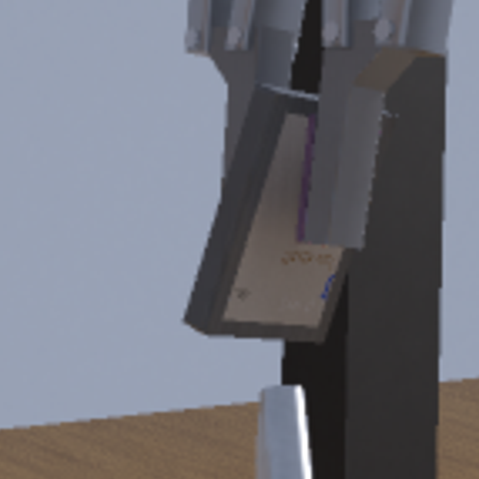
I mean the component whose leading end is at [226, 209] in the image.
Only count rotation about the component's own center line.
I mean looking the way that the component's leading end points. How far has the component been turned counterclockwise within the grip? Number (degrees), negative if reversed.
16
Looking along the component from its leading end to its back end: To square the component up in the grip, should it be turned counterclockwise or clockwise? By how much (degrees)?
counterclockwise, 16°
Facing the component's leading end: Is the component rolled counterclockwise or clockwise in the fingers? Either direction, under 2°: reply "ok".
clockwise
